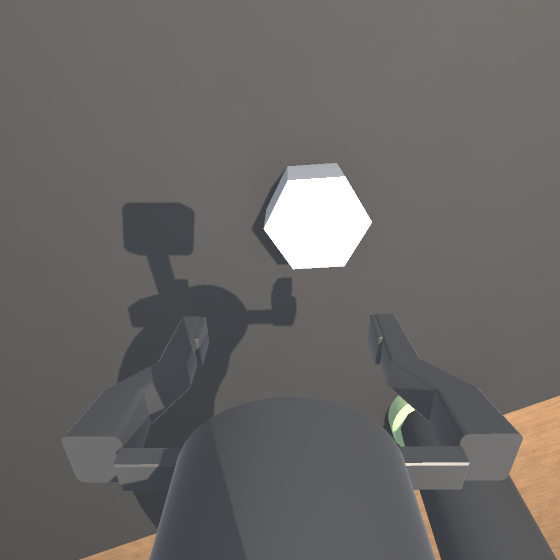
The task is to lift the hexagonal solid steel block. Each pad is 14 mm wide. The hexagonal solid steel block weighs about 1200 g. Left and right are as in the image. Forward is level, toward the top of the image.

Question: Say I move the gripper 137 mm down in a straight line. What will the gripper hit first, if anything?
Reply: The hexagonal solid steel block
